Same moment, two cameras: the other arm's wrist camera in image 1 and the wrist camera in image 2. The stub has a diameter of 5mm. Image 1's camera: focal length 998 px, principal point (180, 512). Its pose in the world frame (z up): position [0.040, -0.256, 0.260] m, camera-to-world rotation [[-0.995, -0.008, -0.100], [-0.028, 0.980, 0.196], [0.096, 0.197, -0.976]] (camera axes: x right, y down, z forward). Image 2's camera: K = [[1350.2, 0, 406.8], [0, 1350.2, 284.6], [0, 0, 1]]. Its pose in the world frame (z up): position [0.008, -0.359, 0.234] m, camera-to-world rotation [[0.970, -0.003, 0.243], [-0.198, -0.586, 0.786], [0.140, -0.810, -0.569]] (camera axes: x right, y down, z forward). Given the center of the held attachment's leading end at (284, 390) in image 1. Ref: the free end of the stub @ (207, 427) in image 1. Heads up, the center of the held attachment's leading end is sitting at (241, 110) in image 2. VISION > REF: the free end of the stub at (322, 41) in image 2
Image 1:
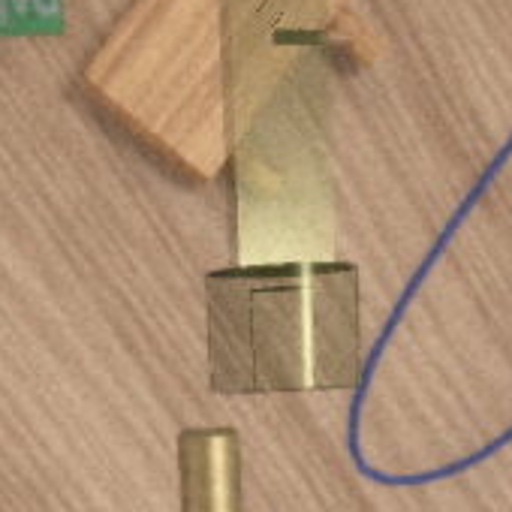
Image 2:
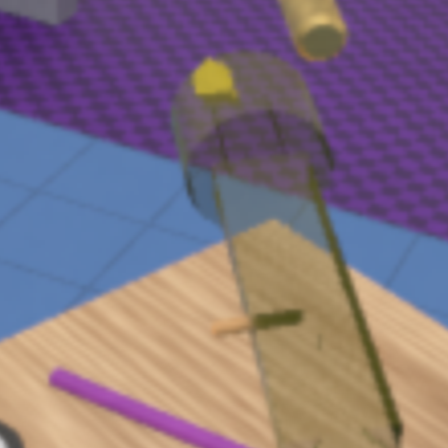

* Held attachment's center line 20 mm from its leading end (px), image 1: (277, 147)
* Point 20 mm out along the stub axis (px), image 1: (194, 169)
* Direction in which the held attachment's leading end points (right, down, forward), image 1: [0.05, 0.99, 0.14]
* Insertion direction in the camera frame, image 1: [0.06, 0.99, 0.11]
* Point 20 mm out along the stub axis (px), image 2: (374, 172)
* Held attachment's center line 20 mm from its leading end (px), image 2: (281, 245)
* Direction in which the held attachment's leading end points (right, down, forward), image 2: [-0.25, -0.64, 0.73]
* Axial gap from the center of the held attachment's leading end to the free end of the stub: 2.7 mm
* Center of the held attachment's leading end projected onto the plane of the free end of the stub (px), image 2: (236, 94)
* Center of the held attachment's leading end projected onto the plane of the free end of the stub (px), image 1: (286, 421)
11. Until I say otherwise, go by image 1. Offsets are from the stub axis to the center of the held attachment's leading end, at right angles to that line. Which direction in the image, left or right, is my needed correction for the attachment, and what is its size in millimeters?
Left, 6.5 mm
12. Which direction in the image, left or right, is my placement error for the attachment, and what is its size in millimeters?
Right, 6.5 mm
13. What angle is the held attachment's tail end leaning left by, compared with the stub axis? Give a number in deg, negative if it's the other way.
-1
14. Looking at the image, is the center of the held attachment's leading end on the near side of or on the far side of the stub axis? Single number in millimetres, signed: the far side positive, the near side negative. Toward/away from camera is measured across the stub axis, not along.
+6.8
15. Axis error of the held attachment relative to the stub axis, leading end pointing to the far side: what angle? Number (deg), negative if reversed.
+2
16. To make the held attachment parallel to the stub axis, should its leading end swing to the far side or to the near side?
Near side
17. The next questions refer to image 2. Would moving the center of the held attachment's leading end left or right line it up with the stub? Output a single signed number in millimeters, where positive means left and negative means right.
-9.1
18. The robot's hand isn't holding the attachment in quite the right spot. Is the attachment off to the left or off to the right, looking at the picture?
It's off to the left.
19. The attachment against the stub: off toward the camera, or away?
away
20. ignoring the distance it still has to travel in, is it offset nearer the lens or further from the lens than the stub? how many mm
further from the lens, 2.5 mm
